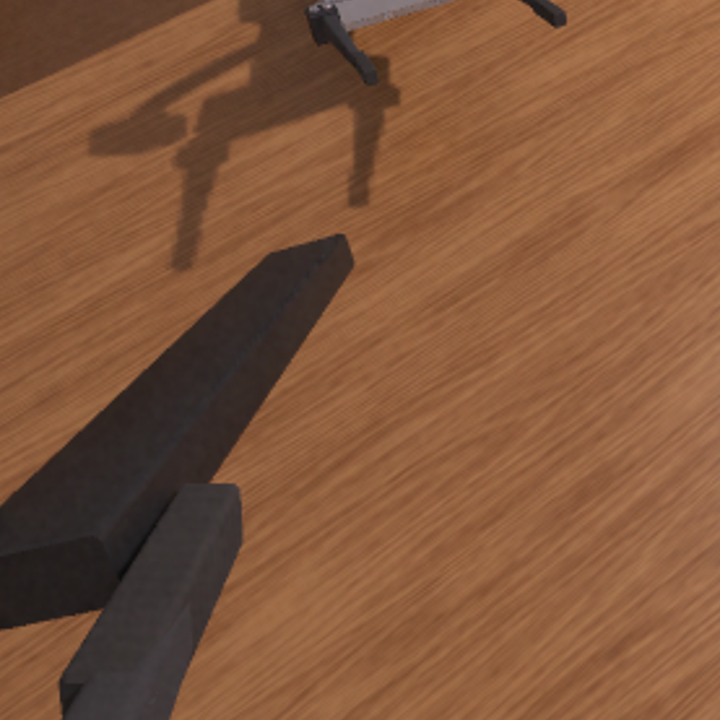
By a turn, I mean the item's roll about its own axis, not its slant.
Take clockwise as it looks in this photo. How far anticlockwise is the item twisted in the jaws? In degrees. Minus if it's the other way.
17
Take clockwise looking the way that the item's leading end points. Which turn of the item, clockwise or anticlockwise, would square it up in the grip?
clockwise
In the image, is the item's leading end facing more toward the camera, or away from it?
away
